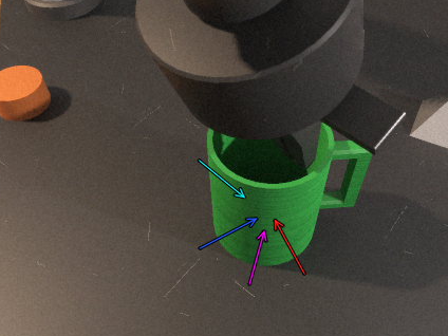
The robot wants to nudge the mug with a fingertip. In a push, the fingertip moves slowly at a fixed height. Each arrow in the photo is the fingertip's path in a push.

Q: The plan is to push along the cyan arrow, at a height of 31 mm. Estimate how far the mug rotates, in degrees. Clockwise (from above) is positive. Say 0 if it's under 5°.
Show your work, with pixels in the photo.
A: The push goes from [199, 160] to [244, 197].
In the photo, it goes mostly right.
The center of mass is at [274, 188]. Projected to the push's height, it's at [273, 197].
The push's line passes below the center of mass.
Pushing right, below the center of mass, turns it counterclockwise.
Answer: -25
